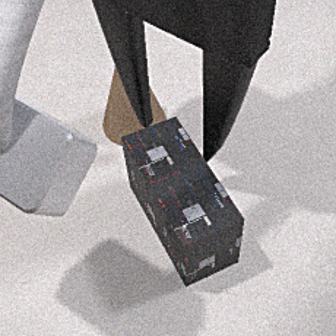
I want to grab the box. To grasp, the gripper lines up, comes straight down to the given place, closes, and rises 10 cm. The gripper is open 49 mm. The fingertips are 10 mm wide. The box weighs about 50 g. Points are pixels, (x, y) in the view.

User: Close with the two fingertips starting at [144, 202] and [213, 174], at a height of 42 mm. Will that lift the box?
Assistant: Yes.
